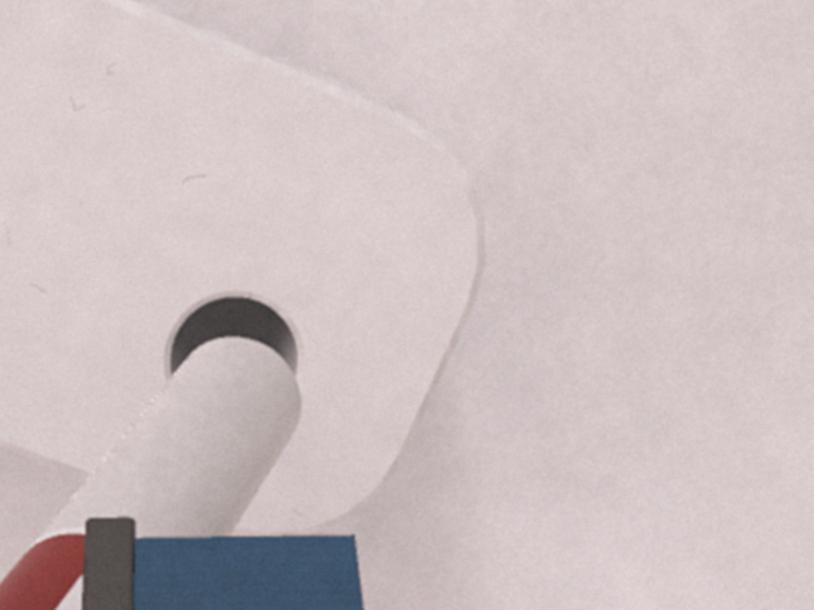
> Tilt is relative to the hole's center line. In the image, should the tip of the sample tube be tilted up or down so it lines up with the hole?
down

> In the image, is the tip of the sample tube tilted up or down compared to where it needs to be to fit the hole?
up

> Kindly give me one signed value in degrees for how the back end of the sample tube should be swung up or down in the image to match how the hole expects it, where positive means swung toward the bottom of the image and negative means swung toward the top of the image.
-9°

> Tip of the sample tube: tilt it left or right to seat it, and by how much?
Left by 17°
